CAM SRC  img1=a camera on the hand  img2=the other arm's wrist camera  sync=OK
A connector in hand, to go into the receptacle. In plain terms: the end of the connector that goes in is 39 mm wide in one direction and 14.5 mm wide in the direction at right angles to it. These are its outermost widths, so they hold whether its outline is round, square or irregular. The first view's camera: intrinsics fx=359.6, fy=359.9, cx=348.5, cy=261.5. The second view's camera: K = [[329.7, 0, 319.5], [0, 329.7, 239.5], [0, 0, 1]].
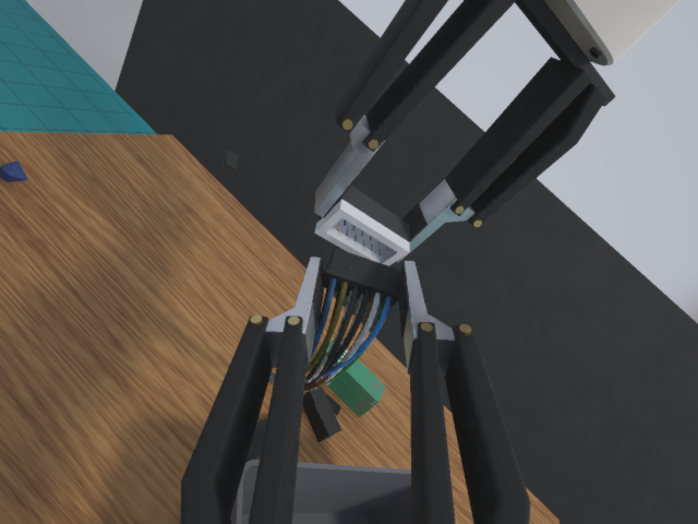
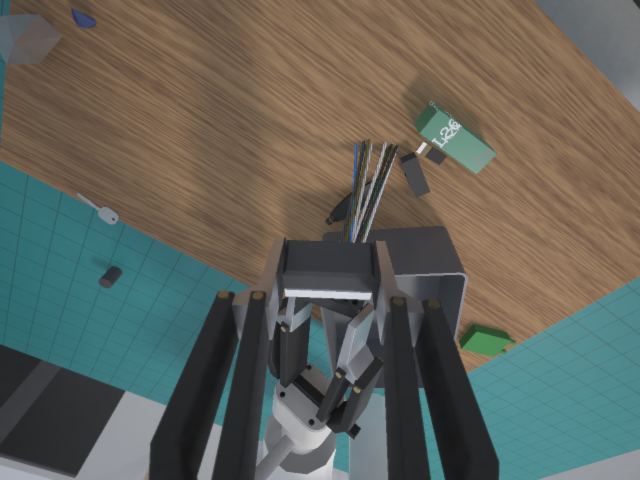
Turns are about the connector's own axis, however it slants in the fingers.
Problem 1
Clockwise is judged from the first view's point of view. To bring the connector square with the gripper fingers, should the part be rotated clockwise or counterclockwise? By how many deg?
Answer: Counterclockwise, 19 degrees

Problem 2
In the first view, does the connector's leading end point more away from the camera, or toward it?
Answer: Away

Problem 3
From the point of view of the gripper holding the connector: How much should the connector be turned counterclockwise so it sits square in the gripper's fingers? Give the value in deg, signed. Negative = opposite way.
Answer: 19

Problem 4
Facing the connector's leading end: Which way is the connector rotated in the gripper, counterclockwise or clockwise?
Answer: Counterclockwise
